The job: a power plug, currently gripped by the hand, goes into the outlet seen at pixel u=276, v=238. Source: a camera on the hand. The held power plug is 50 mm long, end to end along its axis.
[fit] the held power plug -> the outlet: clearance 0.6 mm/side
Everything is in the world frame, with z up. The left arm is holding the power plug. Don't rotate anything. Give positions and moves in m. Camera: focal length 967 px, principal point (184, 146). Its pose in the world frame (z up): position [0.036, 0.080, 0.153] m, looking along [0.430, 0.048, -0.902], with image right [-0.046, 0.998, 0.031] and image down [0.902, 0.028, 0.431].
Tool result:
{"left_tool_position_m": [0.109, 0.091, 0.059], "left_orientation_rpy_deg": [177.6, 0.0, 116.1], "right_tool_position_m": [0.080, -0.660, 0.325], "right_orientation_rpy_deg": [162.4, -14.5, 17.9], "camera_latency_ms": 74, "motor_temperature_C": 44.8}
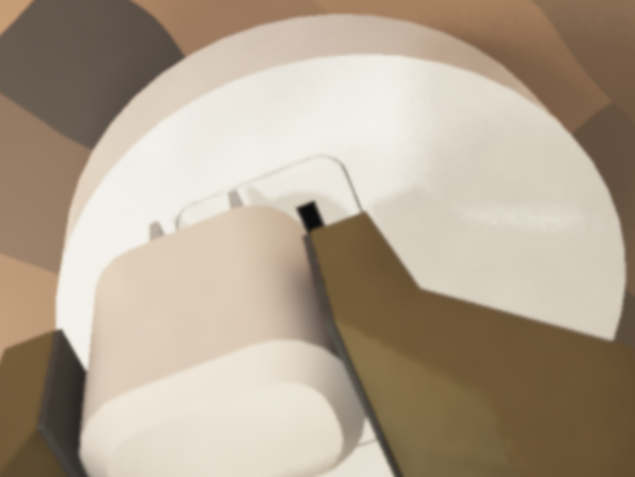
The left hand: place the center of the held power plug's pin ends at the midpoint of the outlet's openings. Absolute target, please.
[0.116, 0.104, 0.051]
